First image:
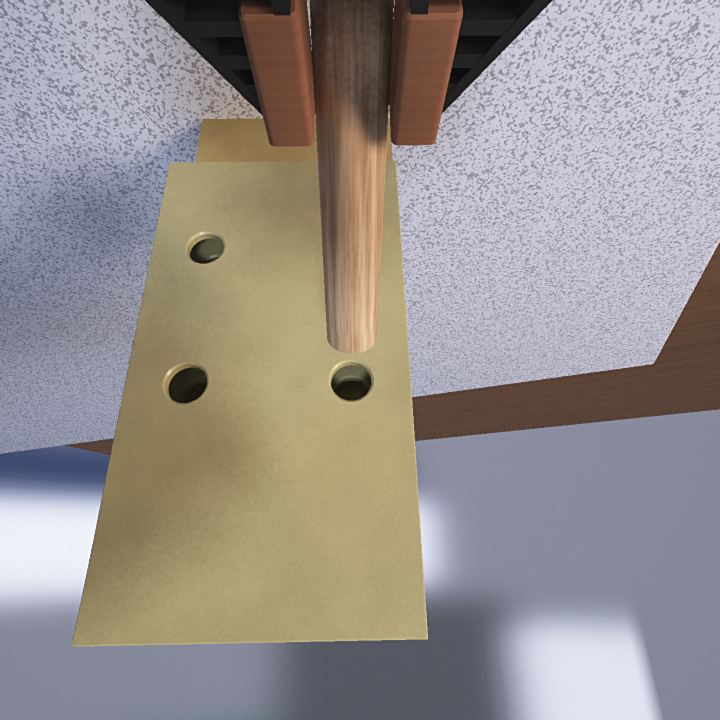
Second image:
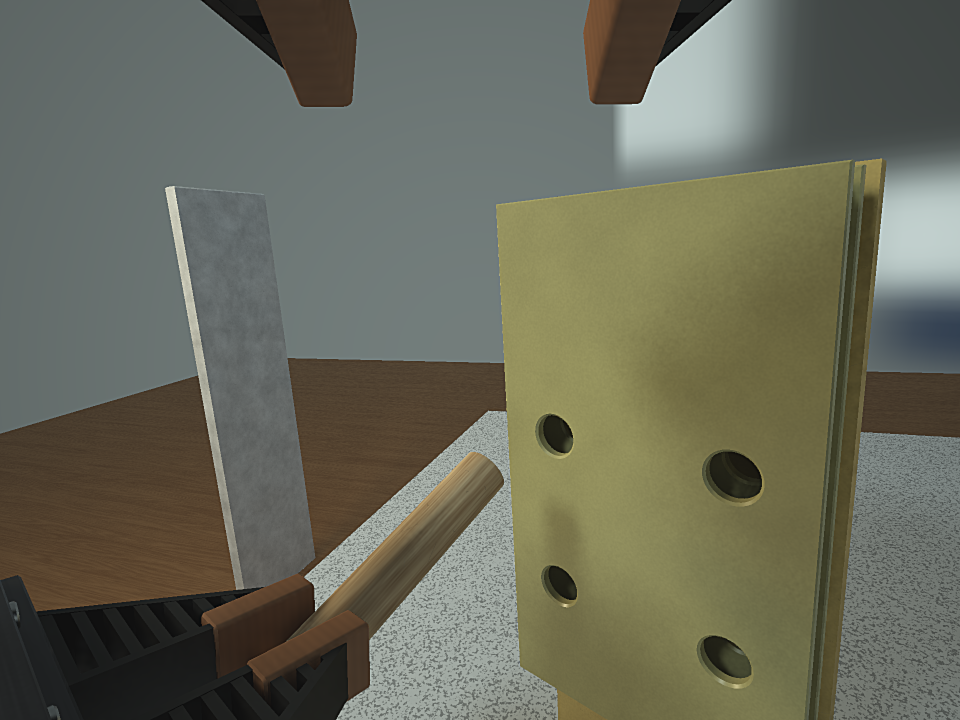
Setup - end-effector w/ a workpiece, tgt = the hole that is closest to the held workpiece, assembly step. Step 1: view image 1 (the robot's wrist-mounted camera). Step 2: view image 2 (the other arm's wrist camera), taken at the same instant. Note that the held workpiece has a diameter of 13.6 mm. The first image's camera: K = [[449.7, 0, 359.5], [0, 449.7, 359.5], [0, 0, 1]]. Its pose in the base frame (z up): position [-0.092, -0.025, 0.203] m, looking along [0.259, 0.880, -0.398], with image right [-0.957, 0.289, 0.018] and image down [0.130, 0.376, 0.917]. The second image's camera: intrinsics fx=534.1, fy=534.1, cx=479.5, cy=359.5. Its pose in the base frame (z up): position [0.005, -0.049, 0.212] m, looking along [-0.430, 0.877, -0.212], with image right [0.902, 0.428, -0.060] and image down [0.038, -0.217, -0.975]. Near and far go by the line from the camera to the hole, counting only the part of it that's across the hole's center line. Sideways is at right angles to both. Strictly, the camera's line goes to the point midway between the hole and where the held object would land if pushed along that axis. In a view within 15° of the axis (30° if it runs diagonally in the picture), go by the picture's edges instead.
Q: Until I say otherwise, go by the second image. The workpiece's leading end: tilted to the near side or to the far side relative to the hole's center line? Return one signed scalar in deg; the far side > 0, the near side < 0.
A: -13
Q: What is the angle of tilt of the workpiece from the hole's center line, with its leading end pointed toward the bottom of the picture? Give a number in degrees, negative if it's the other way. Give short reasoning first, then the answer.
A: Leading end at (485,470)
30 mm back along its center line: (414,547)
If it were straight, that would be at (404,511)
The difference has a component of 37.0 px toward the bottom of the picture
At about 4.06 px/mm, that's 37.0 / 4.06 = 9.1 mm
Its back end leans asin(9.1 / 30) = 18° that way, so its leading end points toward the top of the picture
=> -18
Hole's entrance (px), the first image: (351,380)
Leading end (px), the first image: (351,336)
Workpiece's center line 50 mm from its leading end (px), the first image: (351,143)
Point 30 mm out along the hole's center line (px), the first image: (349,342)
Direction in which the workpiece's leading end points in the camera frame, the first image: [-0.01, 0.71, 0.70]
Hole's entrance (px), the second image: (554,436)
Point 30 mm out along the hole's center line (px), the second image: (495,466)
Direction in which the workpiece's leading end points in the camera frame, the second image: [0.61, -0.54, 0.57]
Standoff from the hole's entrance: 33.7 mm
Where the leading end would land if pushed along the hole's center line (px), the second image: (552,435)
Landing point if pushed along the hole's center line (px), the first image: (353,380)
